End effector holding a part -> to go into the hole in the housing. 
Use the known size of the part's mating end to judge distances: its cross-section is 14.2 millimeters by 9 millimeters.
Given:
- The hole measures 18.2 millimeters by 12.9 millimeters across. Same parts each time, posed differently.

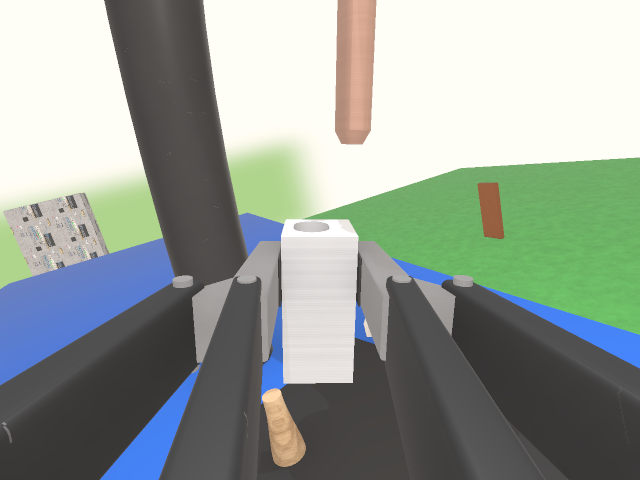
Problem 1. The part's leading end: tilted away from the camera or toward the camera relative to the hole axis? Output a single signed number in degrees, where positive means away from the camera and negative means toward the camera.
0

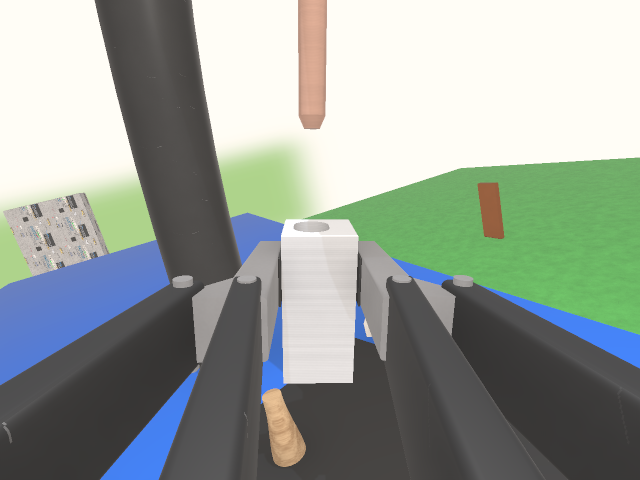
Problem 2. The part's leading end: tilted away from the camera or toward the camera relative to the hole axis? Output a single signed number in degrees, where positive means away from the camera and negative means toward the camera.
0

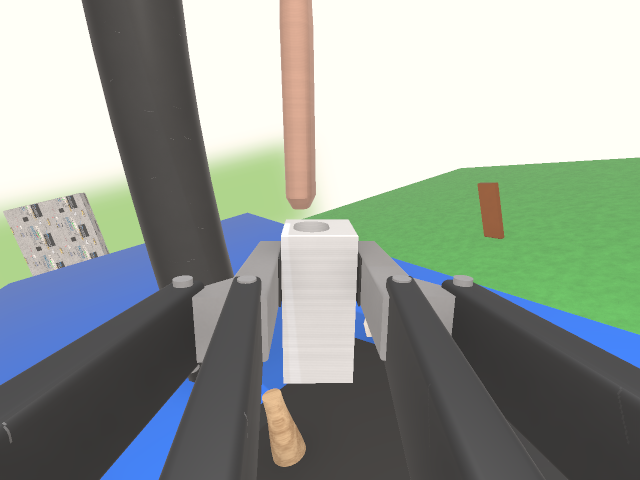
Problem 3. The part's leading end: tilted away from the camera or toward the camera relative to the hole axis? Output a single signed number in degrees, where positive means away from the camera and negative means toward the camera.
0

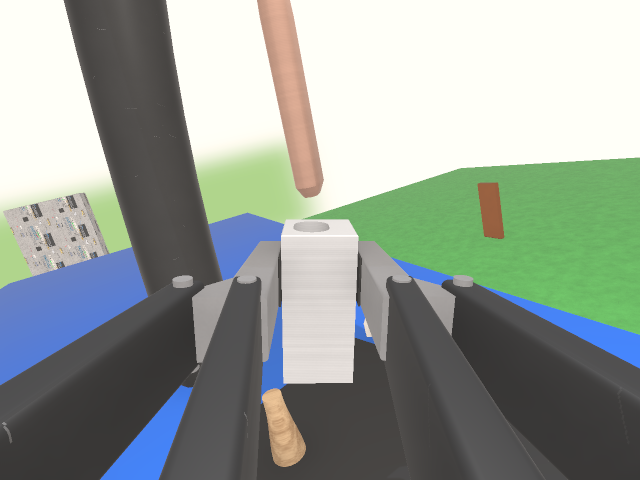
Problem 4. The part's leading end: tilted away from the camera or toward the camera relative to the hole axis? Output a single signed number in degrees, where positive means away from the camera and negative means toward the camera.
+4
